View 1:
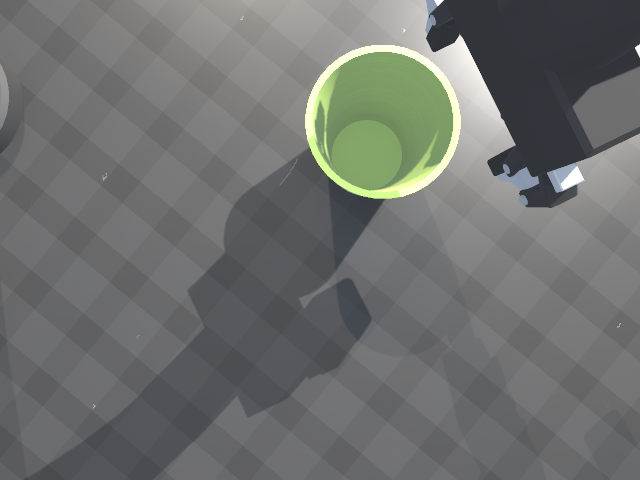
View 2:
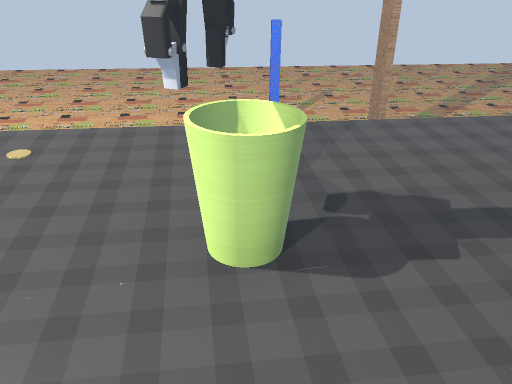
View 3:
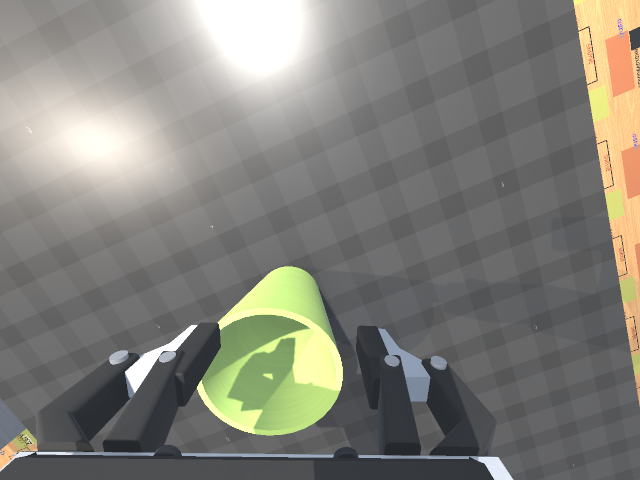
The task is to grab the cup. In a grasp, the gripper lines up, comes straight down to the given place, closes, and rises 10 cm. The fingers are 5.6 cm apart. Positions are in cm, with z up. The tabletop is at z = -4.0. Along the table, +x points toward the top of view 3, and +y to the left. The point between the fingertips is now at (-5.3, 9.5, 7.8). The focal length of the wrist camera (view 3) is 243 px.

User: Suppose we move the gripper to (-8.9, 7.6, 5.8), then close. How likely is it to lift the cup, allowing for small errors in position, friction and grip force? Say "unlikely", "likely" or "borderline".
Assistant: borderline

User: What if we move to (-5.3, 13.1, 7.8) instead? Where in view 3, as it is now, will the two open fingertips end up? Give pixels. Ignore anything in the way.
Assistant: (133, 336) and (270, 338)

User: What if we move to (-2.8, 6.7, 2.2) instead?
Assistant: (297, 244) and (387, 247)

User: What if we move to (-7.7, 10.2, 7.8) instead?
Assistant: (209, 384) and (338, 386)

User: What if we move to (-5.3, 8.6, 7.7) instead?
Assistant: (242, 335) and (376, 337)

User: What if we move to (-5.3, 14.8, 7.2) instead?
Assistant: (101, 329) and (232, 332)

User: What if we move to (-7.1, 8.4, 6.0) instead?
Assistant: (260, 347) and (372, 349)

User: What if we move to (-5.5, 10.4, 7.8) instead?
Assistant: (199, 339) and (334, 341)

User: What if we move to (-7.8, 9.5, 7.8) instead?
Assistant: (225, 386) and (354, 388)
